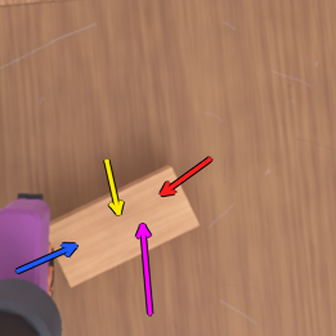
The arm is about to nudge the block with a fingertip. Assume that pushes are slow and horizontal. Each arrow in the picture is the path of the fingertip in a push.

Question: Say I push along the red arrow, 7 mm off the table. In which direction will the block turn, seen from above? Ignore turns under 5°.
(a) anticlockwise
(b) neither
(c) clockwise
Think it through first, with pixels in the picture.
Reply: The push goes from [209, 159] to [162, 193].
In the picture, it goes mostly left.
The center of mass is at [121, 223].
The push's line passes through the center of mass.
Pushing left, through the center of mass, slides it with almost no turn.
Answer: b
